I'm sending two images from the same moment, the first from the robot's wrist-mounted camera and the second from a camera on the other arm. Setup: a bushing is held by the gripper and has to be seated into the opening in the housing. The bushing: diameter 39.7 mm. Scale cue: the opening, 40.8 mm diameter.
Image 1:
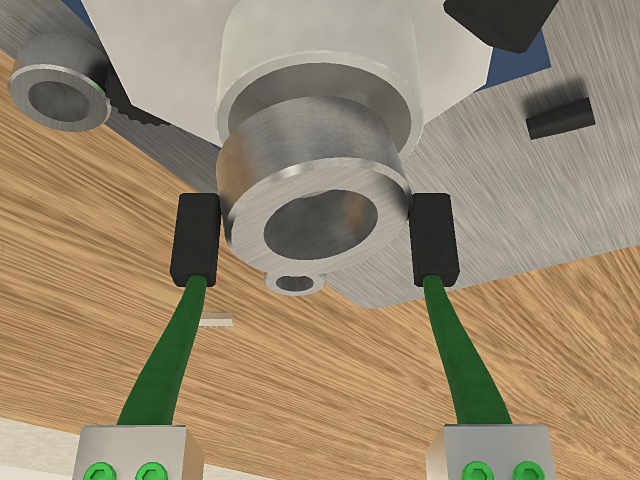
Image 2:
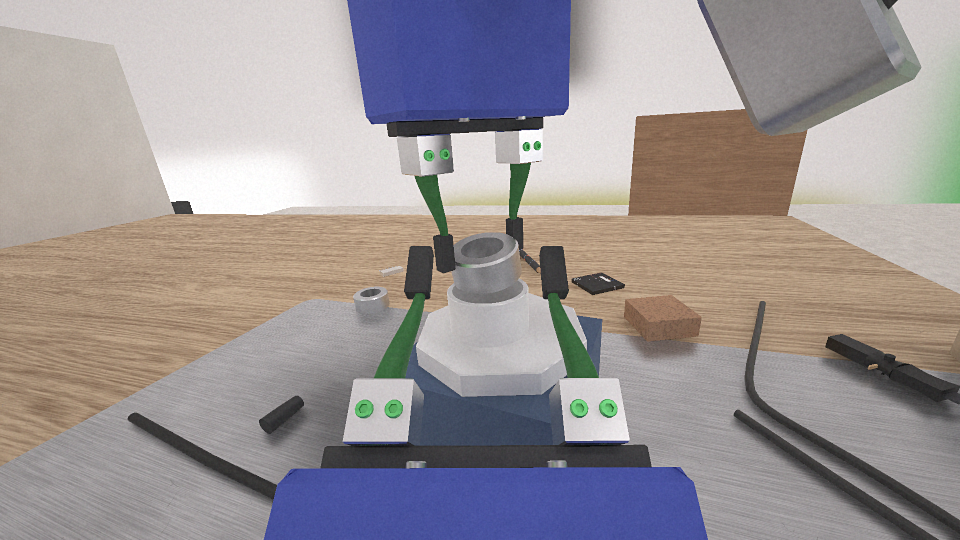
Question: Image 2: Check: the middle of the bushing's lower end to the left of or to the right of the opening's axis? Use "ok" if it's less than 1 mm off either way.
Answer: ok
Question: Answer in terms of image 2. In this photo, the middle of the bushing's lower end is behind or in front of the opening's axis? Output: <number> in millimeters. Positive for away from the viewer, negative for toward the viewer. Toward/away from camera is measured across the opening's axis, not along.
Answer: 4.7
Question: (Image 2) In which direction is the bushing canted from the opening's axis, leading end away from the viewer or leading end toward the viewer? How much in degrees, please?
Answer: away, 10 deg
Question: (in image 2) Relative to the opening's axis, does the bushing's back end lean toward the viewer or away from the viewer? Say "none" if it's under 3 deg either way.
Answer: toward
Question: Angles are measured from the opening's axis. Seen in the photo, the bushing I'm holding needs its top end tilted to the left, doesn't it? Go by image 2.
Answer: No
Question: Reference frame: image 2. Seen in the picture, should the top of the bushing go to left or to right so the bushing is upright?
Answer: right
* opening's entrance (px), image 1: [319, 130]
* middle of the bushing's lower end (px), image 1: [305, 163]
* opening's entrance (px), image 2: [487, 288]
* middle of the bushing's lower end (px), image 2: [487, 274]
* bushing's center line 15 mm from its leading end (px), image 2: [483, 251]
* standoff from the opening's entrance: 6.7 mm
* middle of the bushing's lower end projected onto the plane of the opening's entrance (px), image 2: [488, 284]
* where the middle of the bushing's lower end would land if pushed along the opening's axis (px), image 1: [305, 140]
